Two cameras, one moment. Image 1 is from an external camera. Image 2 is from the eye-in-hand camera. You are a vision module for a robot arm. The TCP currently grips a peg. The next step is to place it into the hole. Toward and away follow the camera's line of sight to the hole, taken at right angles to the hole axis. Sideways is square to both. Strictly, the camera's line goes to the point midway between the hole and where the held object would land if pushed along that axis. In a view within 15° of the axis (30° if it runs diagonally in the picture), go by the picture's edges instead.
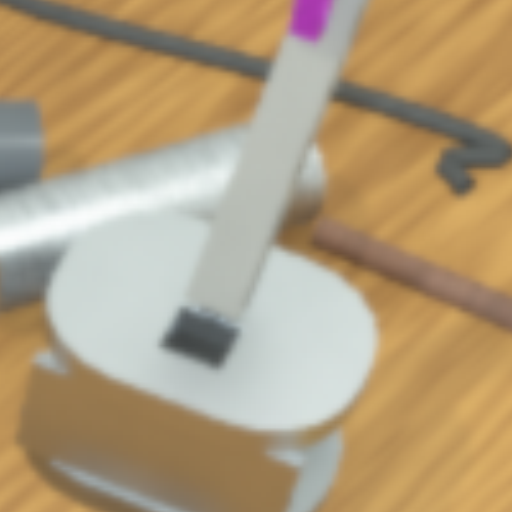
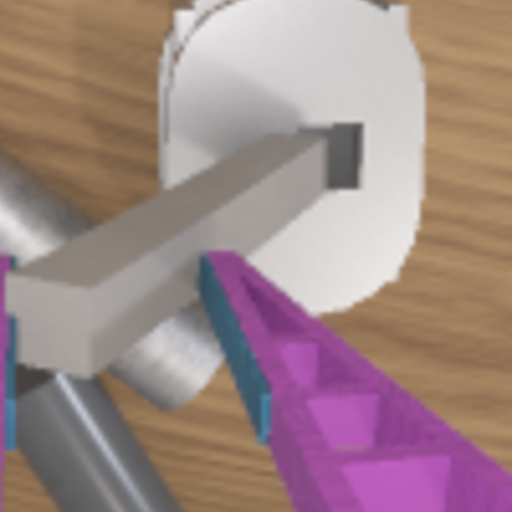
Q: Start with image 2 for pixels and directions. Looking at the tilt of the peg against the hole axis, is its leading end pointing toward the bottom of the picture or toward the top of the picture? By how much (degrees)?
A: Down, 1°
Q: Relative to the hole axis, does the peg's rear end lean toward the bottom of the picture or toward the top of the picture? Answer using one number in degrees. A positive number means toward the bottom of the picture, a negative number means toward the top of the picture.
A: -1
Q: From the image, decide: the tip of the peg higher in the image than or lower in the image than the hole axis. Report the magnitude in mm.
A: Lower, 0.1 mm
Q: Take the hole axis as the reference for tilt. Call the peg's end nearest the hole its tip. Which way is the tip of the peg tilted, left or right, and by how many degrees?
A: Right, 27 degrees
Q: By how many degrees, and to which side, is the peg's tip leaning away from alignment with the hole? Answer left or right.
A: 27 degrees, right
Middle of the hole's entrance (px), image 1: [200, 337]
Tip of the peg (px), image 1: [216, 301]
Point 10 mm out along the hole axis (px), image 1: [210, 299]
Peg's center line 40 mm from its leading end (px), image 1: [296, 98]
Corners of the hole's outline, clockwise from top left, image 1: [181, 305], [242, 328], [219, 369], [158, 346]
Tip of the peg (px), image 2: [296, 164]
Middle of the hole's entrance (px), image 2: [328, 157]
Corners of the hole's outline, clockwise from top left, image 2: [296, 126], [362, 124], [360, 188], [295, 191]
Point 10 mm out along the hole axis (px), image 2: [340, 172]
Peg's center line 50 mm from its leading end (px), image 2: [178, 243]
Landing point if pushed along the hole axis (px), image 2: [293, 159]
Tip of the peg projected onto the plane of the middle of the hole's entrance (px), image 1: [212, 314]
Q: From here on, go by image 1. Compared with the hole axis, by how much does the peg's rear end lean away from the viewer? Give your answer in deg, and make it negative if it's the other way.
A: 26
